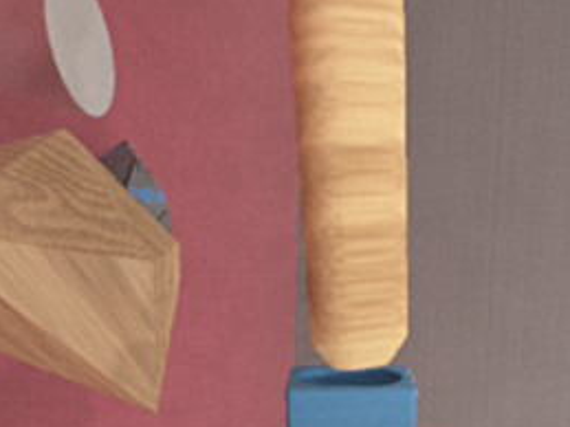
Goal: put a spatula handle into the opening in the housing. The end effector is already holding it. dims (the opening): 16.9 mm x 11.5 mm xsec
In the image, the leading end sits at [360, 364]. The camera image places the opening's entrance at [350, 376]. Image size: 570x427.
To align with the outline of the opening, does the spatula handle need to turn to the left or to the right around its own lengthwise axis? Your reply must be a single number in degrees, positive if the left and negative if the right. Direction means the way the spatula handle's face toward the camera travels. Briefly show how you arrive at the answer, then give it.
Across its leading end, its midline runs from [333, 368] to [386, 360]
Matched to the opening, that would run from [330, 365] to [389, 362]
So it's rolled about 26° to the right
Answer: +26

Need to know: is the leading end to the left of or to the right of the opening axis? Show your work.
Leading end at [360, 364], opening at [350, 376]
Gap along the axis ≈ 2.8 mm
Pushed straight in, it lands at [359, 382]
Its miss has a component of 9.7 px to the right
Scale that way ≈ 6.31 px/mm
Offset = 9.7 / 6.31 = 1.5 mm
Answer: Right

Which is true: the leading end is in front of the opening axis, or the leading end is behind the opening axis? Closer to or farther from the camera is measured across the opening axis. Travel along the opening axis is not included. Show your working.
Leading end at [360, 364], opening at [350, 376]
Gap along the axis ≈ 2.8 mm
Pushed straight in, it lands at [359, 382]
Its miss has a component of 5.3 px toward the viewer
Scale that way ≈ 1.69 px/mm
Offset = 5.3 / 1.69 = 3.1 mm
Answer: In front

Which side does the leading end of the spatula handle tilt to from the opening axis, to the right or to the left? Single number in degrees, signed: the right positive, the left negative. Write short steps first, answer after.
Leading end at [360, 364]
30 mm back along its center line: [351, 144]
If it were straight, that would be at [363, 143]
The difference has a component of 11.7 px to the left
At about 7.39 px/mm, that's 11.7 / 7.39 = 1.6 mm
Its rear end leans asin(1.6 / 30) = 3° that way, so its leading end points to the right
Answer: +3

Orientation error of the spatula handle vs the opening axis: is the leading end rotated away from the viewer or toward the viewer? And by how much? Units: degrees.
Toward, 3 degrees
